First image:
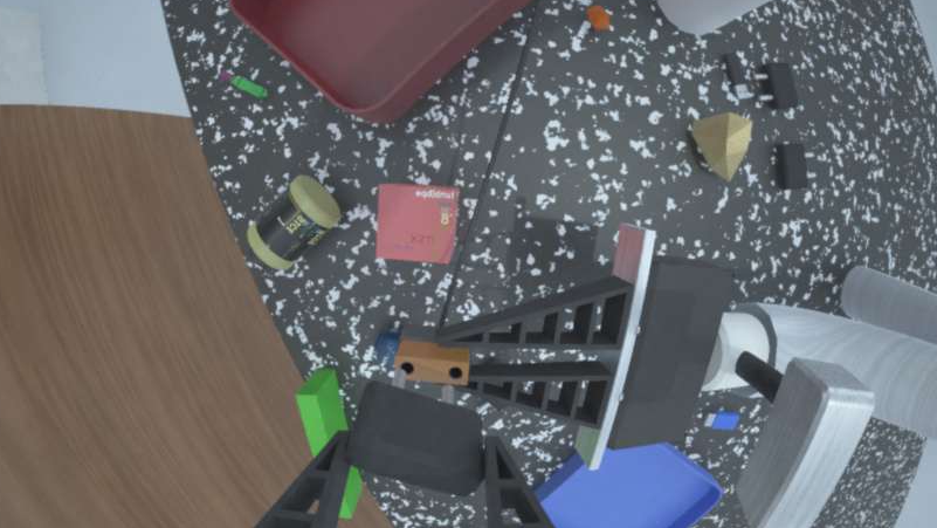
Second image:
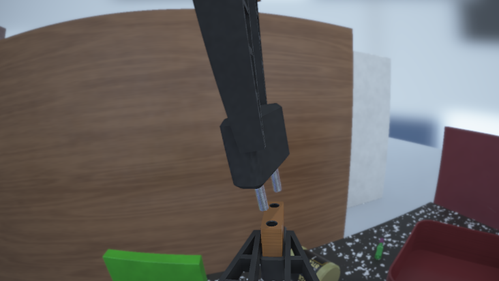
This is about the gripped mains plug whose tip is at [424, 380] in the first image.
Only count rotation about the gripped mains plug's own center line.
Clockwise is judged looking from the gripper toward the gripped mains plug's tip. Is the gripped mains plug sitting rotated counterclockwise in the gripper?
No

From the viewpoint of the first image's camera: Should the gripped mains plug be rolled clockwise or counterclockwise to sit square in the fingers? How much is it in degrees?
Counterclockwise, 20 deg

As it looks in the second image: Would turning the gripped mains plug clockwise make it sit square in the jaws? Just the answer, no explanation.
No

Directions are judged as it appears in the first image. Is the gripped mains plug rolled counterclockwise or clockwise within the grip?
Clockwise
